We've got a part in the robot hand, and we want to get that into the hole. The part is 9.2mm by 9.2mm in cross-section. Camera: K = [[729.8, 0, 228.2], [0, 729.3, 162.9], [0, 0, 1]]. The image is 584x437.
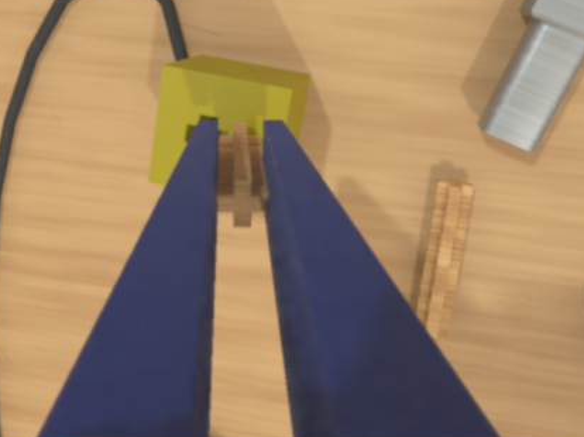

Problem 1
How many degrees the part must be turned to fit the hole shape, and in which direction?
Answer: 9° clockwise
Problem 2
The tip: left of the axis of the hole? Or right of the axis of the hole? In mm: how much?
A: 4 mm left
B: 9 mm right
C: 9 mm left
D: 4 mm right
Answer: B
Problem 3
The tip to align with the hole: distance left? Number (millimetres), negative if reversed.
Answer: 9
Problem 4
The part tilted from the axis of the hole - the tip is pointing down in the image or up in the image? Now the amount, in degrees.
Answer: up, 3°
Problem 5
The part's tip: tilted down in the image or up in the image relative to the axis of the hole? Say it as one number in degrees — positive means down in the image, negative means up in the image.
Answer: -3
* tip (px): [239, 141]
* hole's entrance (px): [205, 137]
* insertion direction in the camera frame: [0.23, -0.21, 0.95]
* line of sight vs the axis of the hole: 18°
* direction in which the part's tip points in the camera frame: [0.00, -0.27, 0.96]
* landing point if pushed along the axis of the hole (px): [242, 138]
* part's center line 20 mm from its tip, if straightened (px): [218, 158]
